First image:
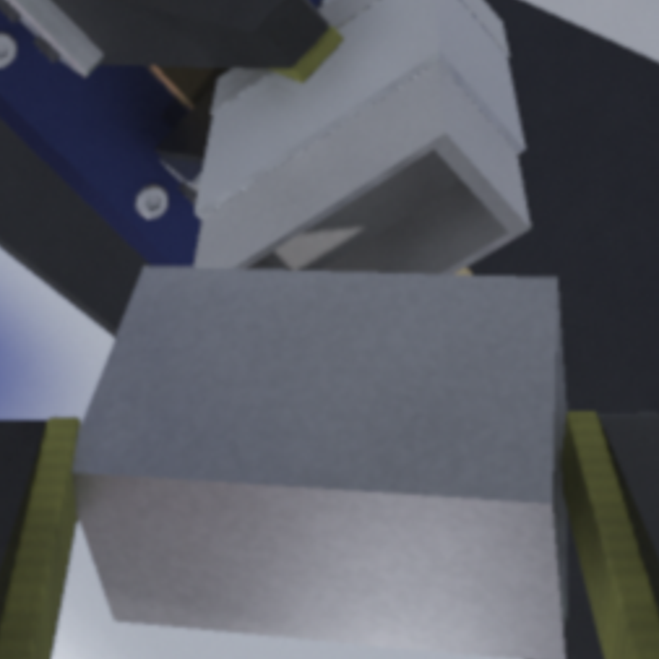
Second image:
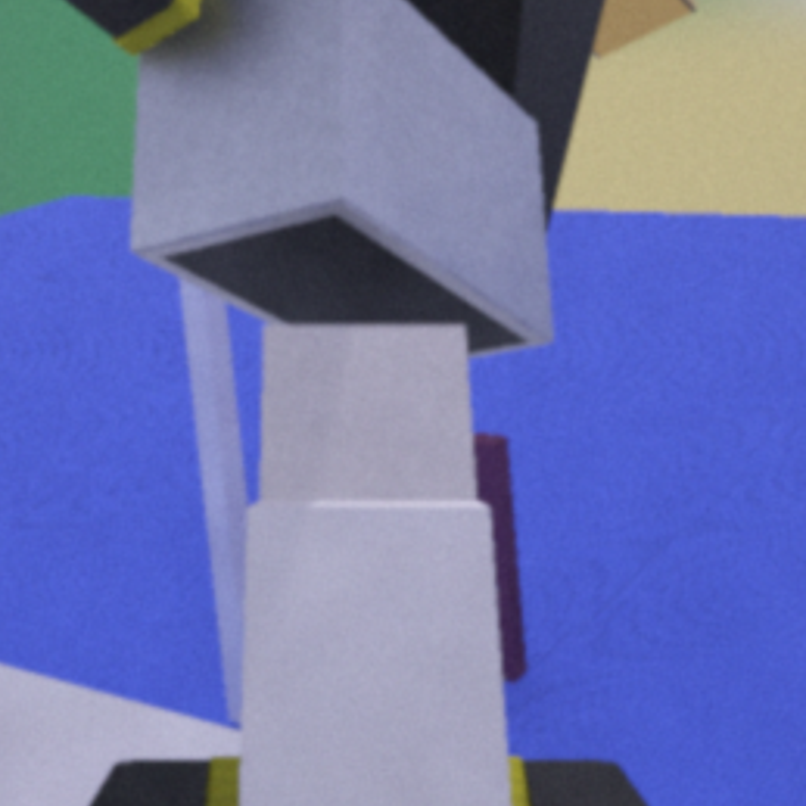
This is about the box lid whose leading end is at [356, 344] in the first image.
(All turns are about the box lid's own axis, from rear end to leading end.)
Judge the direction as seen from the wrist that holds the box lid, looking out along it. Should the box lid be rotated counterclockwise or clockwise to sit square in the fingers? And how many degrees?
clockwise, 9 degrees
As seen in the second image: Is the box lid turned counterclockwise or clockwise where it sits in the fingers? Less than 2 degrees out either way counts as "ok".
clockwise
